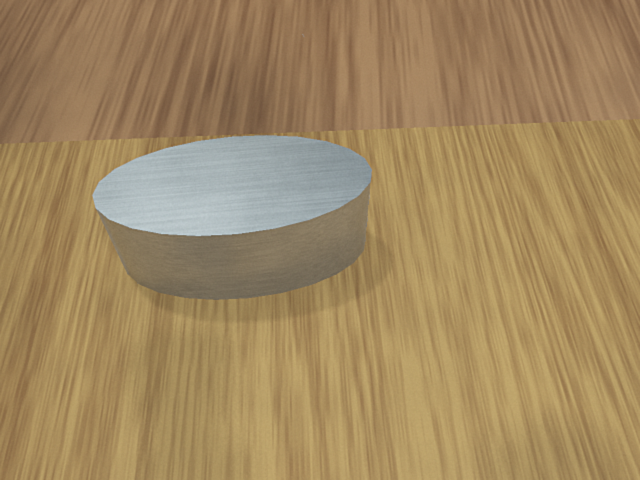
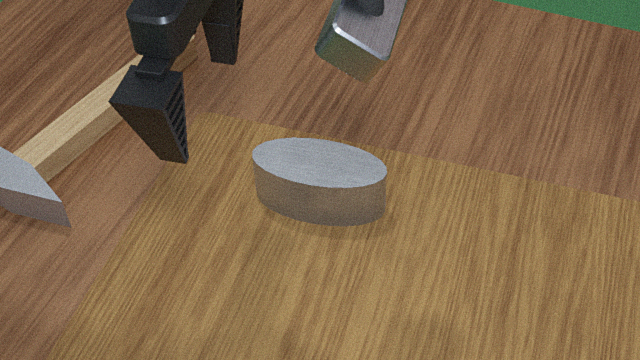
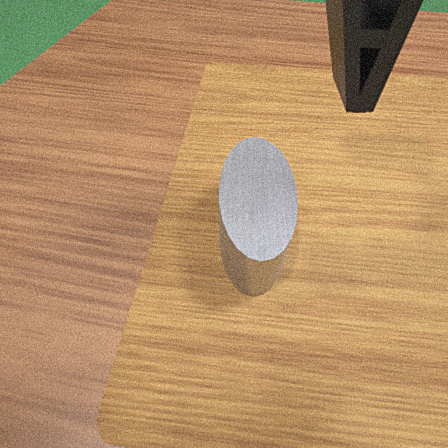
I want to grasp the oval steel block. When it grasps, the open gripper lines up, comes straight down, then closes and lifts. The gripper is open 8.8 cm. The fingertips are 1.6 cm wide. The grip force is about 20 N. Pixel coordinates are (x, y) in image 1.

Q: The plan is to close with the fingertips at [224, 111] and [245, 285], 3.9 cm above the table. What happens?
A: It's held firmly, and lifts cleanly.
